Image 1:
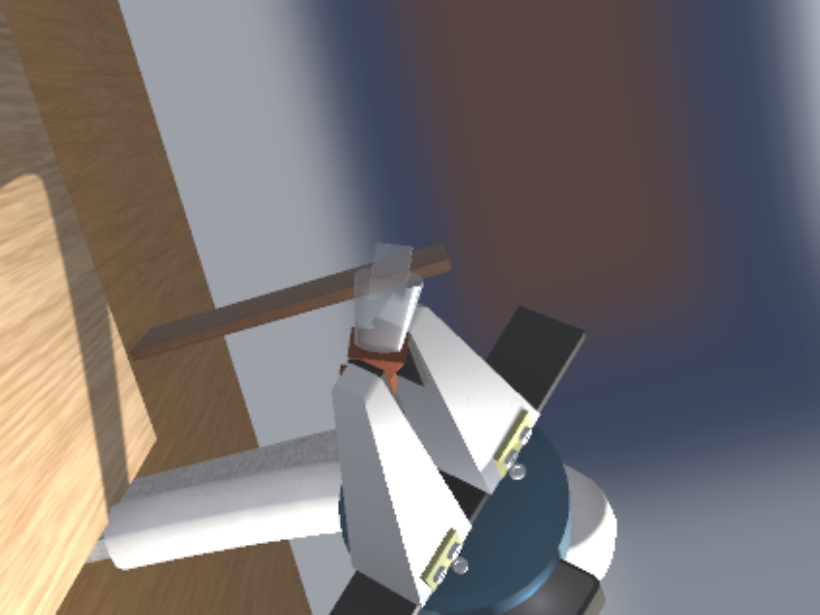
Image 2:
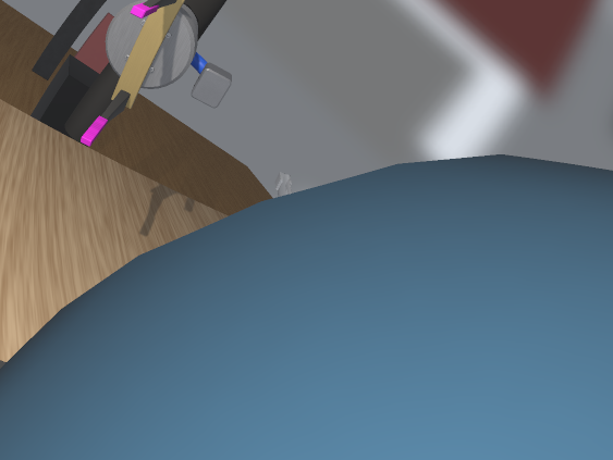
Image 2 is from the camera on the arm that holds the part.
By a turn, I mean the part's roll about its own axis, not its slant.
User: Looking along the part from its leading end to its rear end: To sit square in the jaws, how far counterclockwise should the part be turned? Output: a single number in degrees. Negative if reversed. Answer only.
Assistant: -23
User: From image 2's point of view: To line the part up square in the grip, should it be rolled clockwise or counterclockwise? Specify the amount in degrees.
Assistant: Counterclockwise, 23 deg
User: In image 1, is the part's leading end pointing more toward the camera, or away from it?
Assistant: Toward
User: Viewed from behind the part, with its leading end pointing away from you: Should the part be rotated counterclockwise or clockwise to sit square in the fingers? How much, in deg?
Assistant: Counterclockwise, 23 deg
